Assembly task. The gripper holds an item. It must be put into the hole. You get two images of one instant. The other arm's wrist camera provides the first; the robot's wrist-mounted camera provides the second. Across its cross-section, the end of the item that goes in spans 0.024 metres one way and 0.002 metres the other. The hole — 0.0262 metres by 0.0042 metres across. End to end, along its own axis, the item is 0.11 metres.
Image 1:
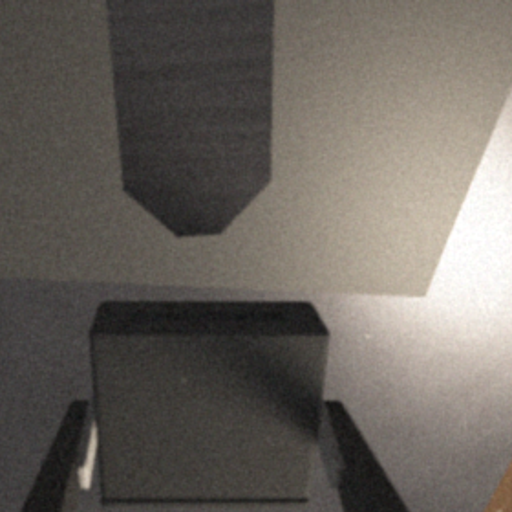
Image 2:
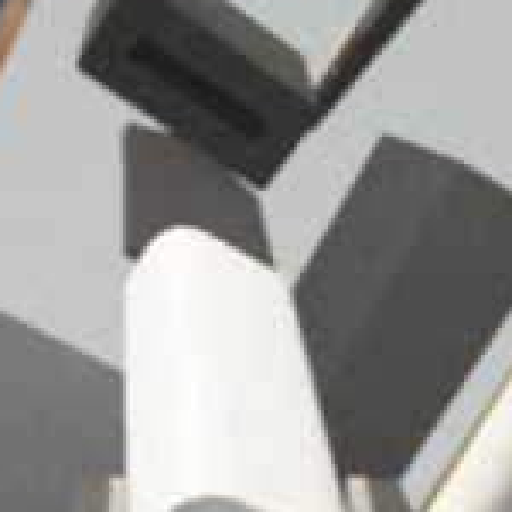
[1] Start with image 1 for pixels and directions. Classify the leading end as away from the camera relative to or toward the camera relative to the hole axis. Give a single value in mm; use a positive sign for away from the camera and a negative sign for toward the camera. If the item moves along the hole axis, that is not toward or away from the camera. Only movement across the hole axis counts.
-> 5

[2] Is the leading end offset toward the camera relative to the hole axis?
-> no

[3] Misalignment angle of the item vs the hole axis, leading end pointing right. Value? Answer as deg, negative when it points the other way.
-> 3

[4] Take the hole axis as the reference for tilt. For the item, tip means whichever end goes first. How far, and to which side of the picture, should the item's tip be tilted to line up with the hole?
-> 3° to the left

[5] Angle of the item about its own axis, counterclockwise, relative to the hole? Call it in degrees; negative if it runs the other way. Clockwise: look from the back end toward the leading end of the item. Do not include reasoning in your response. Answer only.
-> 3

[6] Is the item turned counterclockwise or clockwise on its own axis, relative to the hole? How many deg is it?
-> 3 deg counterclockwise
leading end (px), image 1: [198, 235]
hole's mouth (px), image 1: [207, 316]
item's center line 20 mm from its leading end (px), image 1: [193, 101]
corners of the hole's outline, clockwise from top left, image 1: [132, 312], [282, 312], [285, 320], [130, 320]
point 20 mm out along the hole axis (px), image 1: [210, 192]
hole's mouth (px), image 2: [199, 90]
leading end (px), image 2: [189, 146]
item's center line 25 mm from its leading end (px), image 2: [197, 209]
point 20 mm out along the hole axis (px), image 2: [200, 128]
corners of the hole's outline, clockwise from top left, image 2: [140, 33], [270, 123], [255, 143], [126, 56]
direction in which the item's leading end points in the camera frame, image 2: [-0.01, -0.62, 0.78]
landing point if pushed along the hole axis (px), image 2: [189, 123]
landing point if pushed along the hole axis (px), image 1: [197, 306]
